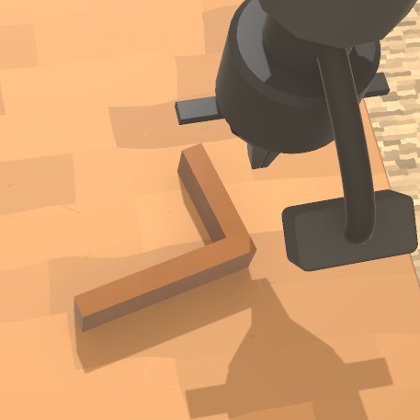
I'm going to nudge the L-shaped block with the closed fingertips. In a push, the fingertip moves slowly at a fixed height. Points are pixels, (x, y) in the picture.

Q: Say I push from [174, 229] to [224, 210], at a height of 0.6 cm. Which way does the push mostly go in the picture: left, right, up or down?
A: right

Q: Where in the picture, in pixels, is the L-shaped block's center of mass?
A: [181, 250]

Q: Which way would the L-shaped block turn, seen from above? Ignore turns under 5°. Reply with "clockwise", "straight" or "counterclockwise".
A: clockwise
